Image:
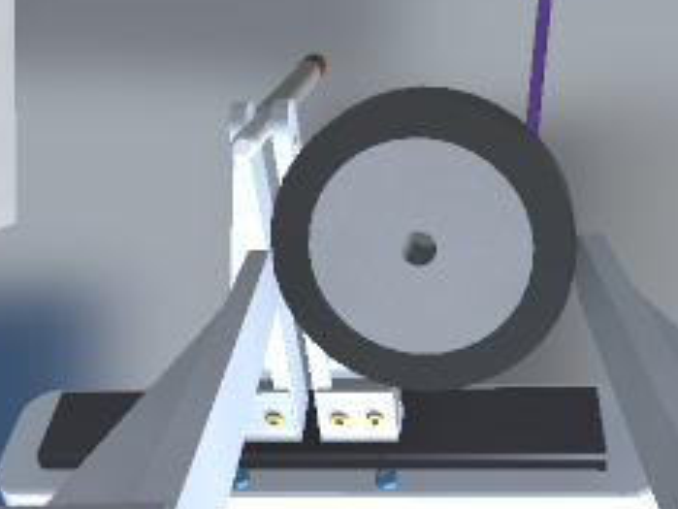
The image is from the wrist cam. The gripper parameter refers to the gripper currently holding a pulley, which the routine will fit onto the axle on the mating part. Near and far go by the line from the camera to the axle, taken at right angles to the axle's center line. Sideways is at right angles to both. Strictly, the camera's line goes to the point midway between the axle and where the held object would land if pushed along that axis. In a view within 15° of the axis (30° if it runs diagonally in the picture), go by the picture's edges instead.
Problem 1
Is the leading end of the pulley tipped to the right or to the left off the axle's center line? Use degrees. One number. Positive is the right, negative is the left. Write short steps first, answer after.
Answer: Leading end at (426, 229)
10 mm back along its center line: (418, 249)
If it were straight, that would be at (424, 252)
The difference has a component of 6.2 px to the left
At about 7.12 px/mm, that's 6.2 / 7.12 = 0.9 mm
Its back end leans asin(0.9 / 10) = 5° that way, so its leading end points to the right
Answer: +5

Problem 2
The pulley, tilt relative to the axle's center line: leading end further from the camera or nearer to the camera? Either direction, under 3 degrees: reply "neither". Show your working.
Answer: Leading end at (426, 229)
10 mm back along its center line: (418, 249)
If it were straight, that would be at (424, 252)
The difference has a component of 0.0 px nearer to the camera
At about 6.77 px/mm, that's 0.0 / 6.77 = 0.0 mm
Its back end leans asin(0.0 / 10) = 0° that way
Answer: neither

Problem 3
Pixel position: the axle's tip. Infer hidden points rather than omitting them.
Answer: (242, 147)

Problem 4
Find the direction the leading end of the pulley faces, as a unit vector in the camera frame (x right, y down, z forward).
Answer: [0.20, -0.26, 0.95]

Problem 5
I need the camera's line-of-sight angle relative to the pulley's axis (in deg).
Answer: 17

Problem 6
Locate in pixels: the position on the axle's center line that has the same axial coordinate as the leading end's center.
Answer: (211, 182)

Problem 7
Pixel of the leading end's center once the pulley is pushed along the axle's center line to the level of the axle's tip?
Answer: (432, 189)

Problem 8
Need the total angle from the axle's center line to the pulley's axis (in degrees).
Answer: 5
